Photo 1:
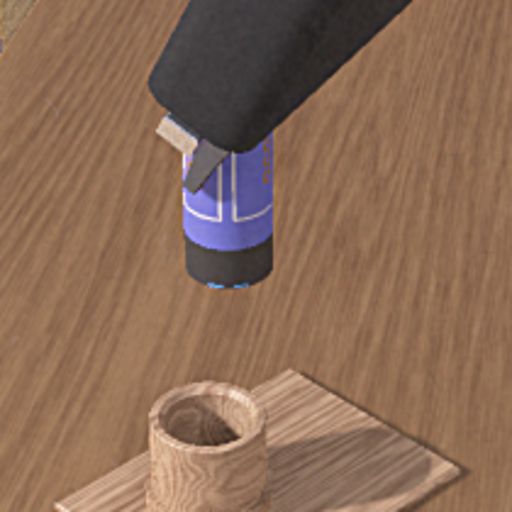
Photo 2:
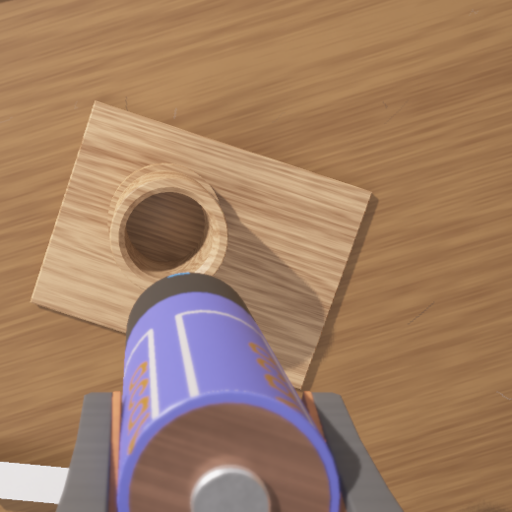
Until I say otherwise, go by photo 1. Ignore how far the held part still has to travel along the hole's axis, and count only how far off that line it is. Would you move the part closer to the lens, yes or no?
No

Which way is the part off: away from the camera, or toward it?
toward

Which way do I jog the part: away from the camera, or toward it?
away

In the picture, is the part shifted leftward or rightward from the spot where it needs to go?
It's shifted rightward.
